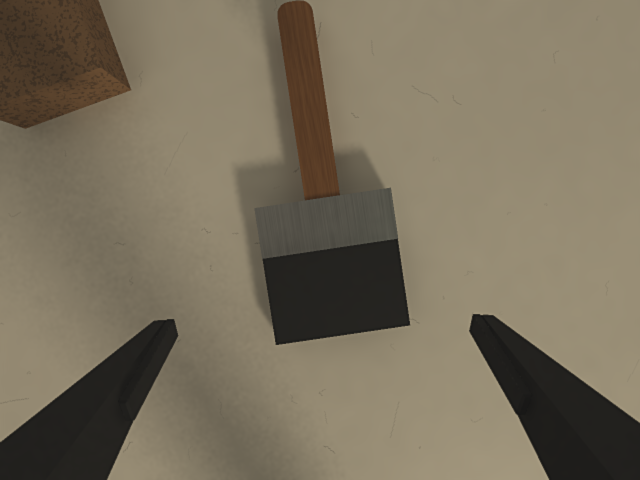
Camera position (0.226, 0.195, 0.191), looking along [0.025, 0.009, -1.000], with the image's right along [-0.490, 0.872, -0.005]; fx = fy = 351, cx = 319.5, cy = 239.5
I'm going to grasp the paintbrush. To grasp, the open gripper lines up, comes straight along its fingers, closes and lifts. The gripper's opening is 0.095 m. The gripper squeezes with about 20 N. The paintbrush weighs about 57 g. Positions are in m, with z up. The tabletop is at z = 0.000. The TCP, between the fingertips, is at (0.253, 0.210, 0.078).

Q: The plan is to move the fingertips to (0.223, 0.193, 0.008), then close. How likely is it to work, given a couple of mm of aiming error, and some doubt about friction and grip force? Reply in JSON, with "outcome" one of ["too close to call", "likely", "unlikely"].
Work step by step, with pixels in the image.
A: Open fingertips: (231, 224) and (414, 221)
Their height above the table: 0.008 m
Way in: clear.
The fingers overlap it by 0.007 m from their tips.
Width at the pads: 0.071 m
Once gripped, the pads press on it about 5° from head-on.
Weight: about 57 g
Center of mass: (324, 214)
The pads can hold that.
Answer: {"outcome": "likely"}

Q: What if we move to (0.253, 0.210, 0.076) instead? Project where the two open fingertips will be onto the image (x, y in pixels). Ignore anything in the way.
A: (178, 325) and (468, 321)

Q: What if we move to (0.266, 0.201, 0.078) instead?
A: (131, 348) and (424, 344)

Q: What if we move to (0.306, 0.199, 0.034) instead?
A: (139, 388) and (348, 385)

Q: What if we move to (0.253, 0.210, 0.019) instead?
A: (225, 294) and (419, 291)

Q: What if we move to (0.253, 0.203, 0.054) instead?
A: (186, 301) and (428, 297)

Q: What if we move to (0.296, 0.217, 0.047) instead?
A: (172, 403) and (401, 399)
